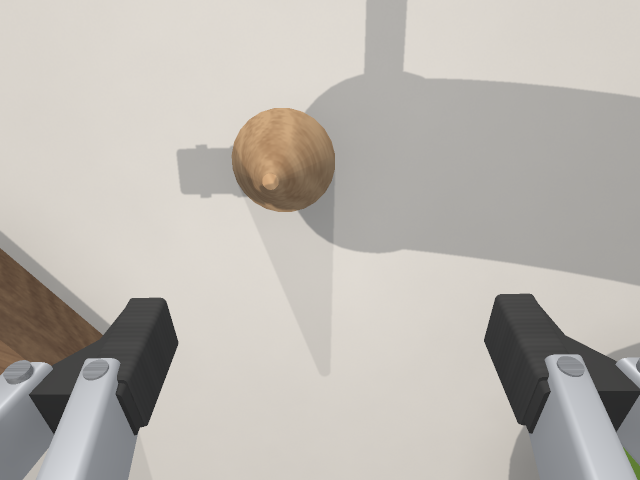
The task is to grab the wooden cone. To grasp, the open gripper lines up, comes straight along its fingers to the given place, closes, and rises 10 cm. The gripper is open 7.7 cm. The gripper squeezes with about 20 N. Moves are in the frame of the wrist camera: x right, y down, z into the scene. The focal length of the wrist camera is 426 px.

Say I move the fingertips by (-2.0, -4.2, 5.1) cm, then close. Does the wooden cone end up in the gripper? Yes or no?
Yes

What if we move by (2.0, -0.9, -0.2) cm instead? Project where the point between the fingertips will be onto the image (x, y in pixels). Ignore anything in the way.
(411, 281)

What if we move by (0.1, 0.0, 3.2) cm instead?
(331, 300)
